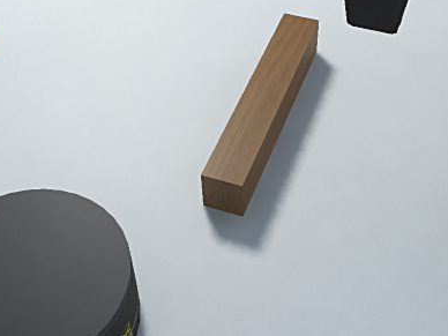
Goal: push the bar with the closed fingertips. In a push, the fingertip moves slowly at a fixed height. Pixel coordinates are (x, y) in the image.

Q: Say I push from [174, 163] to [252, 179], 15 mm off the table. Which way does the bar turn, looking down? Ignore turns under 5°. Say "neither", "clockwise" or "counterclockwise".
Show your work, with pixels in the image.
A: In the image, it goes mostly right.
The center of mass is at [265, 106]. Projected to the push's height, it's at [265, 100].
The push's line passes below the center of mass.
Pushing right, below the center of mass, turns it counterclockwise.
Answer: counterclockwise
